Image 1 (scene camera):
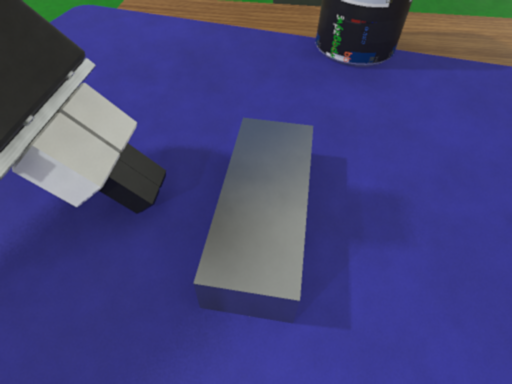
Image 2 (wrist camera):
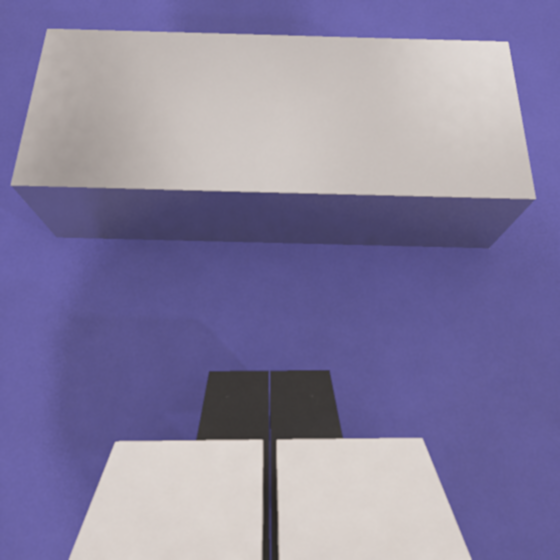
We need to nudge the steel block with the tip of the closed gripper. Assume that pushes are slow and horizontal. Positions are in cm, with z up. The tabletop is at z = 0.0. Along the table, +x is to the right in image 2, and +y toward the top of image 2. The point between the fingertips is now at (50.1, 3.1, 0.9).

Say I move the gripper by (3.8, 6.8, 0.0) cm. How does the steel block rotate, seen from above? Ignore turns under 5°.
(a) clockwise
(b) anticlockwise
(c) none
b
